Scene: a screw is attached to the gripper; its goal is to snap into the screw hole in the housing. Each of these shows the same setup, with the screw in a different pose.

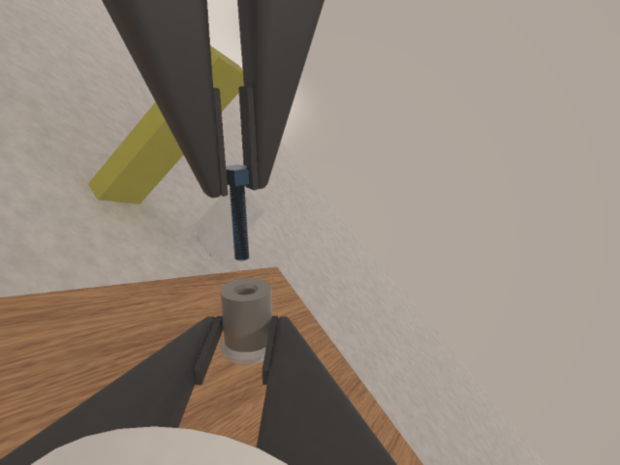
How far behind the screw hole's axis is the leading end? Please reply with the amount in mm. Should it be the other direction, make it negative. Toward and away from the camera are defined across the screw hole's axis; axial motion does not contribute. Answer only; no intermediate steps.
1.3
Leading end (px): (242, 258)
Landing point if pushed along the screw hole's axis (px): (243, 287)
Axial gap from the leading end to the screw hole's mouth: 10.7 mm

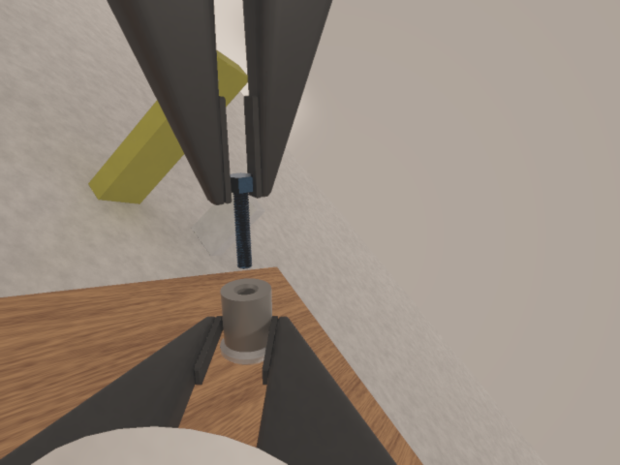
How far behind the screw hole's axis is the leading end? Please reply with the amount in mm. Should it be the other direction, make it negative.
0.0
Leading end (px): (244, 266)
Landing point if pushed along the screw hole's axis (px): (246, 289)
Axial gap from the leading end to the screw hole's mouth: 8.3 mm

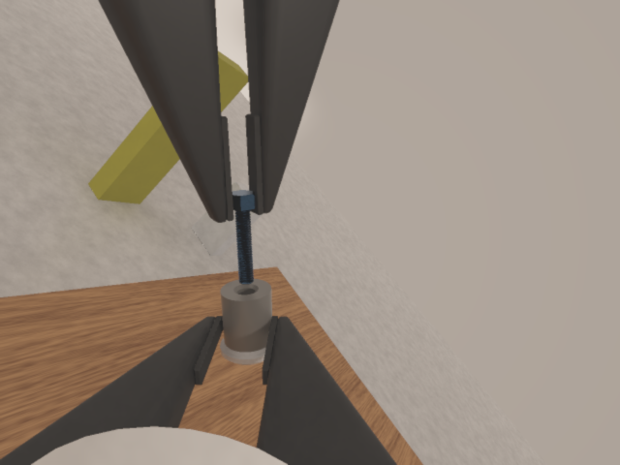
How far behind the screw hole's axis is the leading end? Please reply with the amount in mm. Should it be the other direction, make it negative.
-0.2
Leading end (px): (246, 281)
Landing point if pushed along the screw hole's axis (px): (246, 289)
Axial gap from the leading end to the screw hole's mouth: 2.9 mm

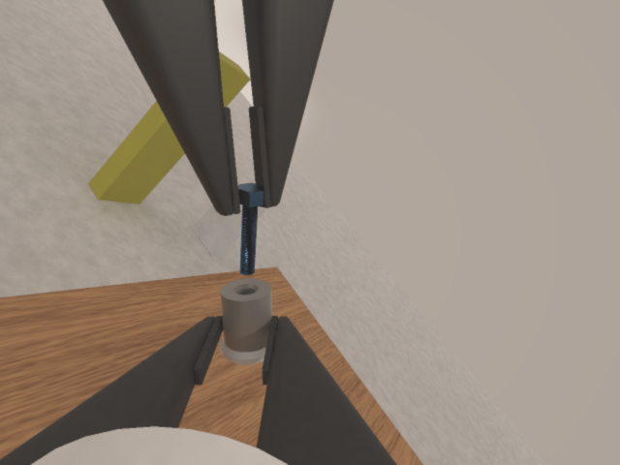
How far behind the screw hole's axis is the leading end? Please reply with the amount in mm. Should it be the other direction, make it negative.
1.2
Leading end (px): (247, 272)
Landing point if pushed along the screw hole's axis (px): (248, 287)
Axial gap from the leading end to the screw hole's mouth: 5.6 mm

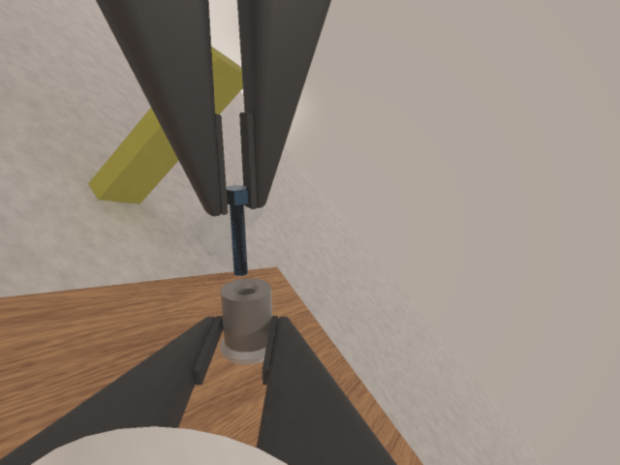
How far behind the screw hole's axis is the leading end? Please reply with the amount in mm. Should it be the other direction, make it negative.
6.2
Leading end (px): (240, 273)
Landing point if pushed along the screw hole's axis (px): (241, 281)
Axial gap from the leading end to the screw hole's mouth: 3.0 mm

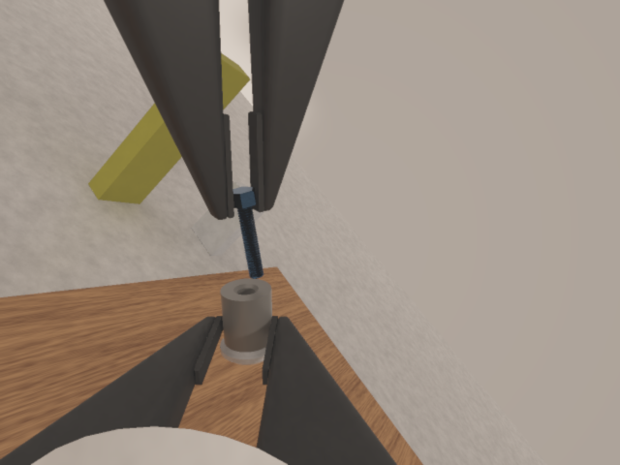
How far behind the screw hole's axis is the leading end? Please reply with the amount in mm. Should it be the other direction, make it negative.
2.2
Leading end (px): (256, 275)
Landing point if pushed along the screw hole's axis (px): (257, 285)
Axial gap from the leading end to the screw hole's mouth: 3.7 mm

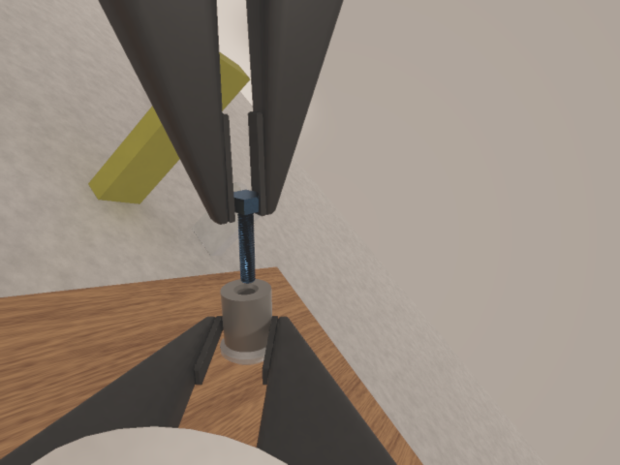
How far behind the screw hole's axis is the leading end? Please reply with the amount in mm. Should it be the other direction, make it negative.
-1.6
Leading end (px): (248, 279)
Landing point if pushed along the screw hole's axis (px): (248, 291)
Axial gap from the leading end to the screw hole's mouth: 4.1 mm

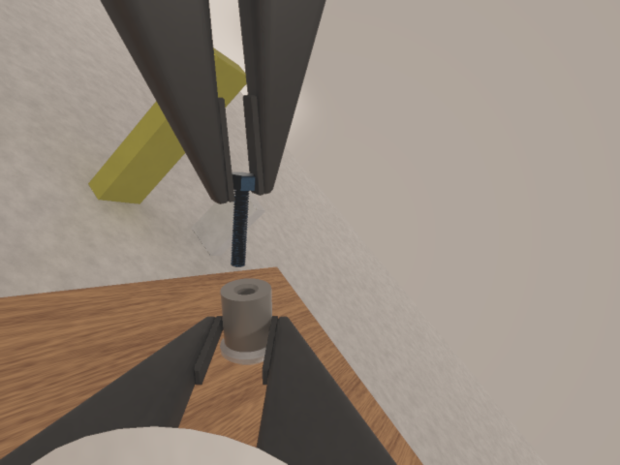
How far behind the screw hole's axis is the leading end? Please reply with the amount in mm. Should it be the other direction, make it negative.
1.5
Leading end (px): (238, 265)
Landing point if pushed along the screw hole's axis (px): (239, 287)
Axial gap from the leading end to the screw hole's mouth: 8.2 mm
